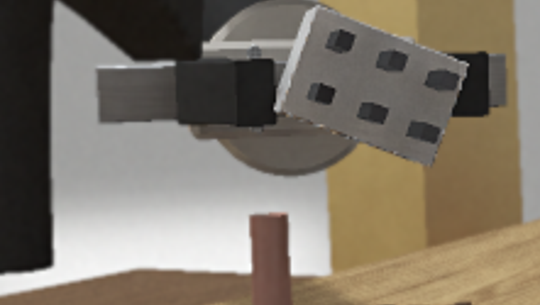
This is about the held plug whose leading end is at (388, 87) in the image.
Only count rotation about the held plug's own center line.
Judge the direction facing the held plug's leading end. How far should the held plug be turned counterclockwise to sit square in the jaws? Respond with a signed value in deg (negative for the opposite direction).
23
